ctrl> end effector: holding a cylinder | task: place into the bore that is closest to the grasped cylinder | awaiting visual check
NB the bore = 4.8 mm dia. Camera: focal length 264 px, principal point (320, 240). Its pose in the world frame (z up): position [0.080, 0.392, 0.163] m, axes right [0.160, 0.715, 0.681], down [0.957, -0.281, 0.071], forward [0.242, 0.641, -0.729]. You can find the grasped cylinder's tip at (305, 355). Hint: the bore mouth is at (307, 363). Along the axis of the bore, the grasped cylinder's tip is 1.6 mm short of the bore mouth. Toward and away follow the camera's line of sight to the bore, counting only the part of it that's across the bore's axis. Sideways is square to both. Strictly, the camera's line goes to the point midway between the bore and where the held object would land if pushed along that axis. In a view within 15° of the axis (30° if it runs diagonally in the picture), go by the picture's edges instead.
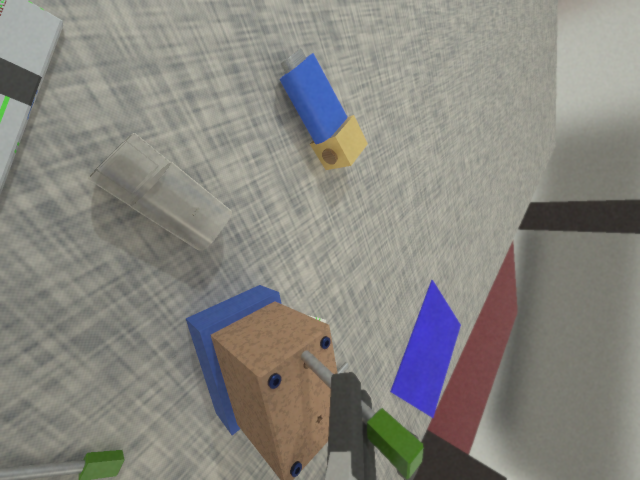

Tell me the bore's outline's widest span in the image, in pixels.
12 px
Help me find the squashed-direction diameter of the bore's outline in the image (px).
7 px
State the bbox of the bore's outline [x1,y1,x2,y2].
[303, 357, 312, 369]
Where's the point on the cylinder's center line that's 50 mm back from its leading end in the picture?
(411, 458)
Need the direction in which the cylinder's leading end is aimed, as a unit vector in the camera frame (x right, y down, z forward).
[-0.62, -0.23, 0.75]
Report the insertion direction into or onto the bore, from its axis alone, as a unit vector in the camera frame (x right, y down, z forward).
[-0.68, -0.07, 0.73]
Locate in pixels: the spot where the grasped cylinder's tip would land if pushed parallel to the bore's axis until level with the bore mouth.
(302, 353)
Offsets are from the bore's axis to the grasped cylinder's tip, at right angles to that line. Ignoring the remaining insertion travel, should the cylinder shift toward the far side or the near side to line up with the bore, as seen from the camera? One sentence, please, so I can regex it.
It should shift toward the far side.
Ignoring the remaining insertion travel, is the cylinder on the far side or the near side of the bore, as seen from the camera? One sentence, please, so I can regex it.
It is on the near side.
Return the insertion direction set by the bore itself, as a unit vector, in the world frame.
[0.00, 0.00, -1.00]
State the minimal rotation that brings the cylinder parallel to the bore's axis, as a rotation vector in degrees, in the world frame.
[-6, -8, 0]
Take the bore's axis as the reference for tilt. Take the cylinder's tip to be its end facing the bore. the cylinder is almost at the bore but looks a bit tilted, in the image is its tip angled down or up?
its tip is angled up.
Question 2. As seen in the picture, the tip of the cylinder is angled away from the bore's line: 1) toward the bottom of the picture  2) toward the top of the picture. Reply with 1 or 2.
2
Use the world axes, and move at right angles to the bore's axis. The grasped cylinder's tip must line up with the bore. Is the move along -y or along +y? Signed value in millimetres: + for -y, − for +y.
-2
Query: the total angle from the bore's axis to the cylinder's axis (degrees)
10°
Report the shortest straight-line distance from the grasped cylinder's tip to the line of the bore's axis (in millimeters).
6 mm
